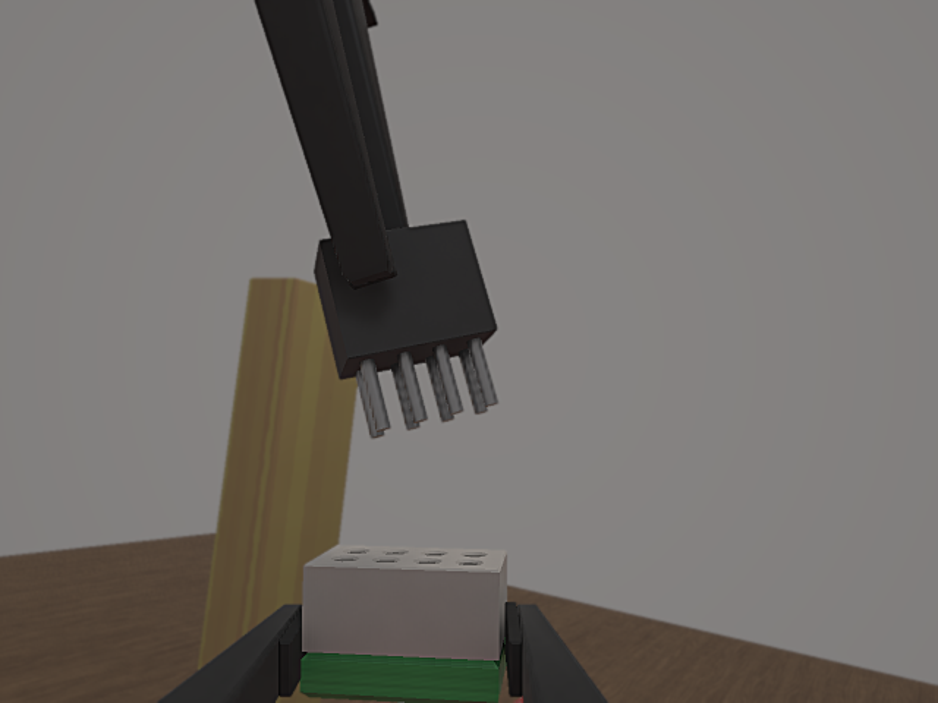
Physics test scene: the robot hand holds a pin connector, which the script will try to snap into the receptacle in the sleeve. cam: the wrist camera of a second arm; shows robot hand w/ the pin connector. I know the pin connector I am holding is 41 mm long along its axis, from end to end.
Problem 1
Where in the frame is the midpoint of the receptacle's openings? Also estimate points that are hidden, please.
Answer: [411, 556]
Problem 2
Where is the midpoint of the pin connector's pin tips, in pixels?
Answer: [434, 420]
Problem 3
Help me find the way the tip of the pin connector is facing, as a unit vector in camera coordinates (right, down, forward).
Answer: [0.27, 0.94, -0.22]
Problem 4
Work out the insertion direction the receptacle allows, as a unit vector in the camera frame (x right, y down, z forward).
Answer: [-0.01, 1.00, -0.09]
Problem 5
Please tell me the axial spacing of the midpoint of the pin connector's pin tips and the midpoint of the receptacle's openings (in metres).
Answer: 0.0265
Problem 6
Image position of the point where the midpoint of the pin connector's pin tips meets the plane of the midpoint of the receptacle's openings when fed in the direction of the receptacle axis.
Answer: [433, 546]
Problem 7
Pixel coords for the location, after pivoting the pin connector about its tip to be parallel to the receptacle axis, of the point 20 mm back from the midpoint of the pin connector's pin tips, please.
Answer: [436, 328]
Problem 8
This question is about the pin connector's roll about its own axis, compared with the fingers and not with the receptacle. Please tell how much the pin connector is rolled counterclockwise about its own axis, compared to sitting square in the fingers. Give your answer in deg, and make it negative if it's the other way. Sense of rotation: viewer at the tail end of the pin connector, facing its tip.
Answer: 25
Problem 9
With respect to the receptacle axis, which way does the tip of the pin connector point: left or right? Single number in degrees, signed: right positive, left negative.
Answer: 15
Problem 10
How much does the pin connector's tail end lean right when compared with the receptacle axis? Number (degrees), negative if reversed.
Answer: -15
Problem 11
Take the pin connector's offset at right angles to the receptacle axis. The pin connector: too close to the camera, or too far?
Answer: Too far
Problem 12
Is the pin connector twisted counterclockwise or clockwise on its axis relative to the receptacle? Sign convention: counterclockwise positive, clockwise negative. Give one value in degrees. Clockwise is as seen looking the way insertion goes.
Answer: 24
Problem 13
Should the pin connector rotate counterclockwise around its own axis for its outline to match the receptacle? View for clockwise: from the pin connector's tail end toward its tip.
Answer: no
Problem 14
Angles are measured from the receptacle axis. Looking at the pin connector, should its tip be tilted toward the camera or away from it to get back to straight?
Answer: away
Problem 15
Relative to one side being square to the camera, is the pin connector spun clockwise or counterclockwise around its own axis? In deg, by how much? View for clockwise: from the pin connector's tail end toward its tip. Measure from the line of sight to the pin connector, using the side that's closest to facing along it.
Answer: 15 degrees counterclockwise
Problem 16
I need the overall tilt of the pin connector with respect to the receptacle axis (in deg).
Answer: 18
